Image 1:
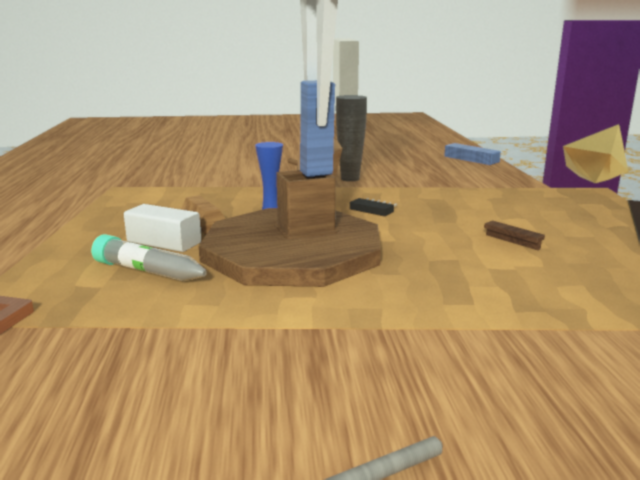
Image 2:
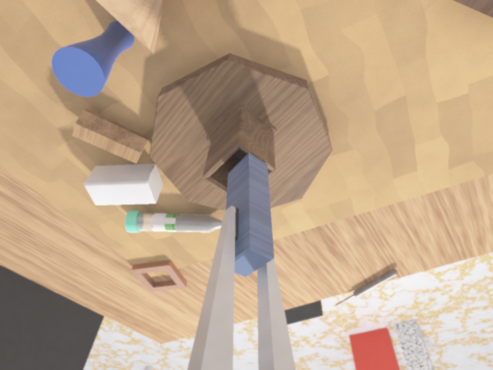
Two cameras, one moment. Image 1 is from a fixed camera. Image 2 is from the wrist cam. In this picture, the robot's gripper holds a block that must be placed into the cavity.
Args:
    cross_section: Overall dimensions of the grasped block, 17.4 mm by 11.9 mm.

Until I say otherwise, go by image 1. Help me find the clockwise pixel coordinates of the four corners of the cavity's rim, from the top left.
(282, 172), (319, 169), (329, 176), (291, 180)

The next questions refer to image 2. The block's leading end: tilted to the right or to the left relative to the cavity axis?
Left

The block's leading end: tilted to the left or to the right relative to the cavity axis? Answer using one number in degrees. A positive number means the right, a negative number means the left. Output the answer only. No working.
-3

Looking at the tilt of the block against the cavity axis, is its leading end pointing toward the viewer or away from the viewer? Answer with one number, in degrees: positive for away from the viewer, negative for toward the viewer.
-2

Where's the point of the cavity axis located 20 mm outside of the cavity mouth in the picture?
(235, 201)

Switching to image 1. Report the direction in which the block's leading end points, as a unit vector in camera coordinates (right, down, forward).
[-0.02, 0.92, 0.40]

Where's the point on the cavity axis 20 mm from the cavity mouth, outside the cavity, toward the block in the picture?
(305, 143)

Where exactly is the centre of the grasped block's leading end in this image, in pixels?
(316, 173)

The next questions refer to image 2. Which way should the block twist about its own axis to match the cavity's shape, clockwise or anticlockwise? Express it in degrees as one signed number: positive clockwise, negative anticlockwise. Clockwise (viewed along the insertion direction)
2

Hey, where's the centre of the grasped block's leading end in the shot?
(247, 168)

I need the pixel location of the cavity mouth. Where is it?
(238, 174)

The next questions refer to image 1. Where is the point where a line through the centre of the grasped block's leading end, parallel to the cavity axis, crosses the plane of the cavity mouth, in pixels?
(316, 174)

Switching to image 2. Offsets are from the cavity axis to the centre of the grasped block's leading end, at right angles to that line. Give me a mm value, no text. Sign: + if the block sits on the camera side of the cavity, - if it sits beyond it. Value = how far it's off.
5.4

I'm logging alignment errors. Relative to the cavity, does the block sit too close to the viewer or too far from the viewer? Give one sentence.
It sits too close to the viewer.

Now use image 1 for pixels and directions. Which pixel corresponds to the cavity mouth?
(305, 174)

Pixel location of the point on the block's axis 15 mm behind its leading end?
(316, 150)

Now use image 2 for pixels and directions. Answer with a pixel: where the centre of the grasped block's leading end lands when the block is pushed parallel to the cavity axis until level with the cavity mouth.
(247, 167)

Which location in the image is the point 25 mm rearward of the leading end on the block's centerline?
(247, 203)
